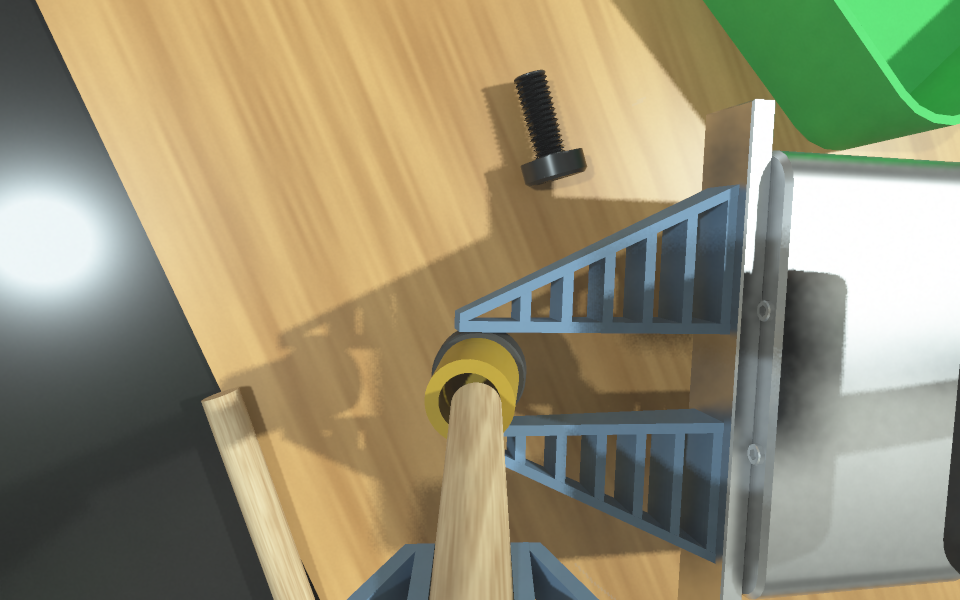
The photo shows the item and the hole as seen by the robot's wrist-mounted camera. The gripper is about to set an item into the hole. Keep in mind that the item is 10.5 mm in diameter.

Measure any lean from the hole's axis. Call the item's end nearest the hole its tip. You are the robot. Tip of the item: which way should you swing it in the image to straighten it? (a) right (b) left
a

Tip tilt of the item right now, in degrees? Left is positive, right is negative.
+6.3°

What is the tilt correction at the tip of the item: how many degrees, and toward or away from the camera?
2.0° away from the camera

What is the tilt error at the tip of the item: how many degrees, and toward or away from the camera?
2.0° toward the camera

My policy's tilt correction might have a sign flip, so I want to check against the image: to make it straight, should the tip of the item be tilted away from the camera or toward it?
The tip should be tilted away from the camera.

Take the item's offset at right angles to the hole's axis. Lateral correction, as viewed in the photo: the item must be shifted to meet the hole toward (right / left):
Left
